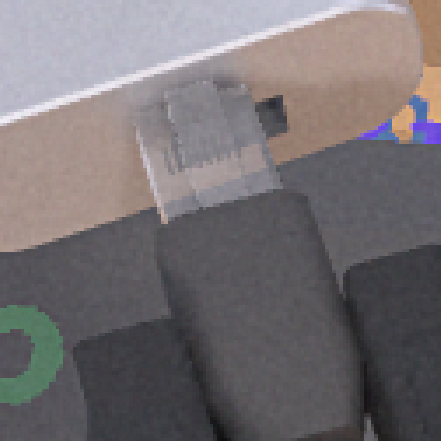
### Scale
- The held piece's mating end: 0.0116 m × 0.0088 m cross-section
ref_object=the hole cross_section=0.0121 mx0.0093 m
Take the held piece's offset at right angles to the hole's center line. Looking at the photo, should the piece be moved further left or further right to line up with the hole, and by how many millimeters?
Further right, 2.9 mm
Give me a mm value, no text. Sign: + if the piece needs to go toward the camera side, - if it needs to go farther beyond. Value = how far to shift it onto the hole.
-5.8
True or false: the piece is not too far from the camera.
True
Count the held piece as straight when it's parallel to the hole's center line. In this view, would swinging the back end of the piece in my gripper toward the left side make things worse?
Yes
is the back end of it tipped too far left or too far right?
left
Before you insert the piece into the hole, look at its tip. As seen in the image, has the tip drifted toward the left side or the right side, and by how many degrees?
The right side, 3 degrees
